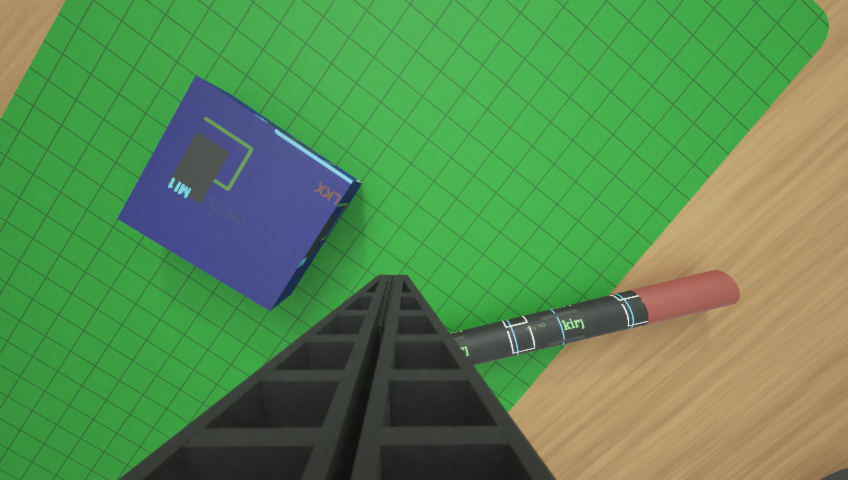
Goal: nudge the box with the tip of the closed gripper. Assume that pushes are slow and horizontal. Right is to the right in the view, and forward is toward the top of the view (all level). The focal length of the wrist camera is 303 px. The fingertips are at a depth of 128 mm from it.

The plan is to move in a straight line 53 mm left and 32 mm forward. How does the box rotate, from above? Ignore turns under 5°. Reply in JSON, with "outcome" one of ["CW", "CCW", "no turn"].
{"outcome": "no turn"}

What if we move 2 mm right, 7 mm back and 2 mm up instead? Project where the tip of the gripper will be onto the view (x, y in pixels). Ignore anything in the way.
[398, 304]

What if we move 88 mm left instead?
[180, 288]

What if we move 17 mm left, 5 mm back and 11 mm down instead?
[358, 290]
